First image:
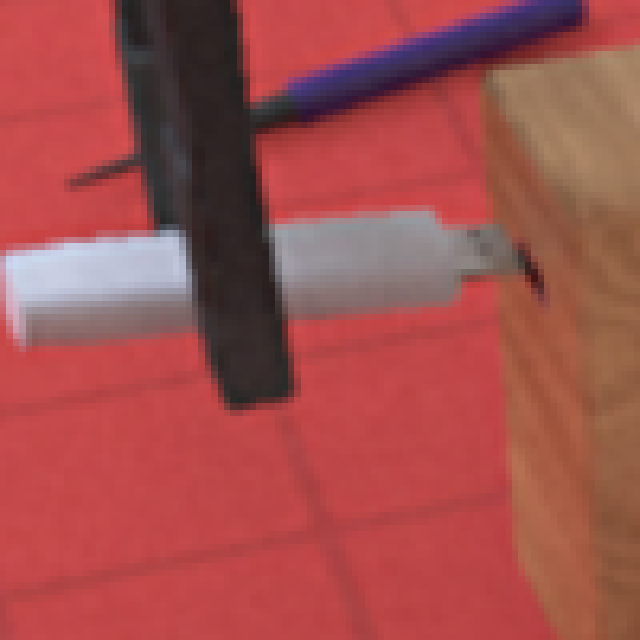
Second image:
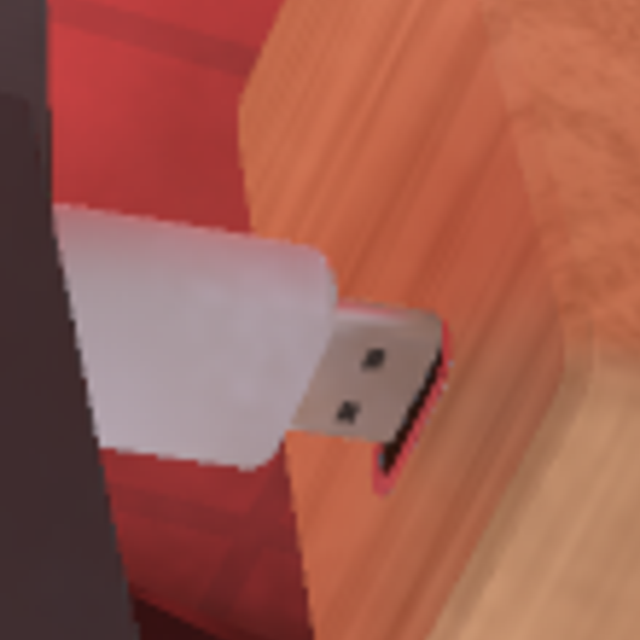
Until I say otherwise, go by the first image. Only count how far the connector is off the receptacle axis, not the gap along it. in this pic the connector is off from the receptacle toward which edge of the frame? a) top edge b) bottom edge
a
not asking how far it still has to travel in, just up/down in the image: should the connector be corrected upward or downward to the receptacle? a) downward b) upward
a
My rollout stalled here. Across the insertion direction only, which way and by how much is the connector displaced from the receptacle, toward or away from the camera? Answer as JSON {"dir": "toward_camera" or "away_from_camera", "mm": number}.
{"dir": "away_from_camera", "mm": 2}
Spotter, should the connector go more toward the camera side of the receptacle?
Yes
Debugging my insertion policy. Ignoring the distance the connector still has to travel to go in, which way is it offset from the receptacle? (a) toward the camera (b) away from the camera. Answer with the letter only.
b
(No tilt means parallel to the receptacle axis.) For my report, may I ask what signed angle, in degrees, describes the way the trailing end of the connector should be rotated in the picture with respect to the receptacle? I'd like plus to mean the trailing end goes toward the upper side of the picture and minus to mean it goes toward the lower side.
-5.3°
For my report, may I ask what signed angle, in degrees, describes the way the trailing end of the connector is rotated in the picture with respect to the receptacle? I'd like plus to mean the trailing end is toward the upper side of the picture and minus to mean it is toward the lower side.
+5.3°
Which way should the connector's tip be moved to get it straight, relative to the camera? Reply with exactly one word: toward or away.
toward
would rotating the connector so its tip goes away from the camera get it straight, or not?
no
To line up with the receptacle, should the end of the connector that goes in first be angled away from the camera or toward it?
toward
